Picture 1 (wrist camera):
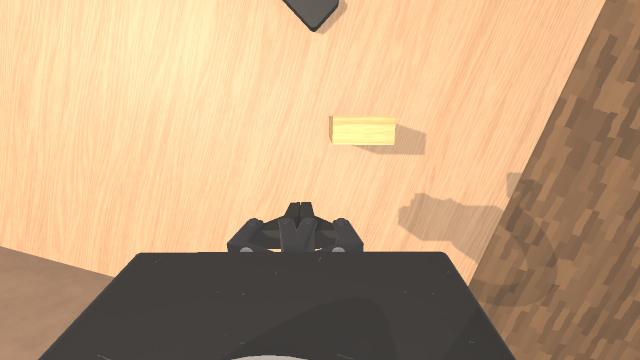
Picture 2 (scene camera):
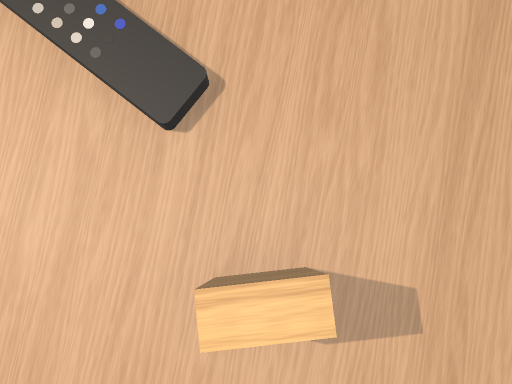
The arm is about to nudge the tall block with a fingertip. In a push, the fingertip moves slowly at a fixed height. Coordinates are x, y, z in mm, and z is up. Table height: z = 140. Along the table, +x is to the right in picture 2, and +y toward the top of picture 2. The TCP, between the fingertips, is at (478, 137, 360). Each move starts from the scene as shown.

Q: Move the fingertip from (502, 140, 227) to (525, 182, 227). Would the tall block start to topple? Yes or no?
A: Yes

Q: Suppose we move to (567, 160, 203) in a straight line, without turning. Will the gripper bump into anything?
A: No
